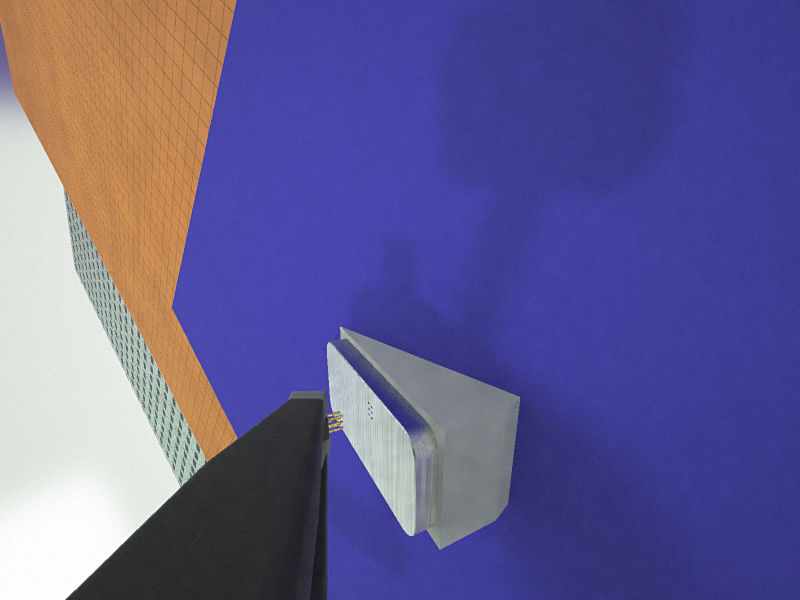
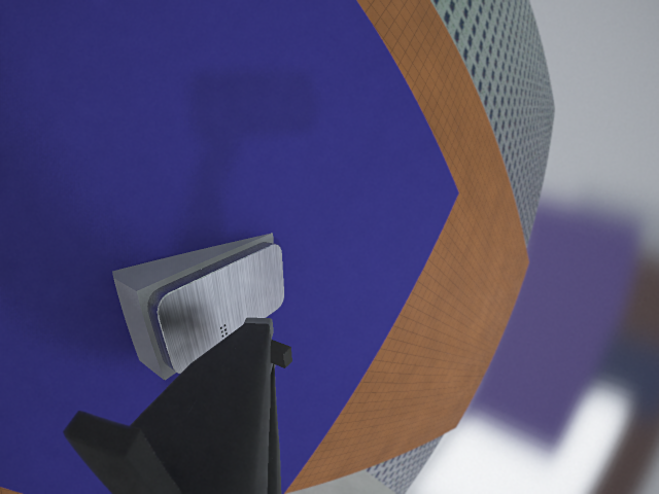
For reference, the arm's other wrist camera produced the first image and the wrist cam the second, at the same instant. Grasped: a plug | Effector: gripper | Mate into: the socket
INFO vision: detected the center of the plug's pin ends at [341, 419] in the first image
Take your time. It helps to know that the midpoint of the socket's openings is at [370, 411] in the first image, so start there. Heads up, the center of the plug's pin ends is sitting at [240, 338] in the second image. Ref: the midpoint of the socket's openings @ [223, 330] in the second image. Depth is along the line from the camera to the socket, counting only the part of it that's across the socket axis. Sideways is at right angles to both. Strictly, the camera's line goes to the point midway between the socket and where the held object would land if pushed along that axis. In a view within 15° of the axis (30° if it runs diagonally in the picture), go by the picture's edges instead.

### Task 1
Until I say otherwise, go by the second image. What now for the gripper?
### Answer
It's lined up and straight, so push it straight in.
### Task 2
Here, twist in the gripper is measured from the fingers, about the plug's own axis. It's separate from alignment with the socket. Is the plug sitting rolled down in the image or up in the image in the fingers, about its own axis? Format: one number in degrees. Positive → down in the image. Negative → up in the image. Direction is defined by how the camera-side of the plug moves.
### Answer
0
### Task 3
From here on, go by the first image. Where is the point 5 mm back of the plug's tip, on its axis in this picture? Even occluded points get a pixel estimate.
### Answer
[328, 423]
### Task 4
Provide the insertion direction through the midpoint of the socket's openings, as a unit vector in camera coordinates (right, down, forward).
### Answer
[0.88, -0.15, 0.44]
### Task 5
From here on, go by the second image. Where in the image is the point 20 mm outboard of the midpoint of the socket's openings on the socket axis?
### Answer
[252, 343]
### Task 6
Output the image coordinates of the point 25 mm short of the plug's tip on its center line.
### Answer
[281, 355]
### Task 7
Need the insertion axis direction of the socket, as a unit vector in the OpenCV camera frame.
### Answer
[-0.88, -0.15, 0.44]
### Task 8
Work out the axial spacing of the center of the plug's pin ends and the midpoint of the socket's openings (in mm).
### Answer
11.8 mm
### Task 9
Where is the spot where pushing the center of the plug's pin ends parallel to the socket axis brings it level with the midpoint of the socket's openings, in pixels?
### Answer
[223, 330]
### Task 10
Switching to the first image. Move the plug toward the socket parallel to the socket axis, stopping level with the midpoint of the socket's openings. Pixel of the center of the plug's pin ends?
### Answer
[370, 411]
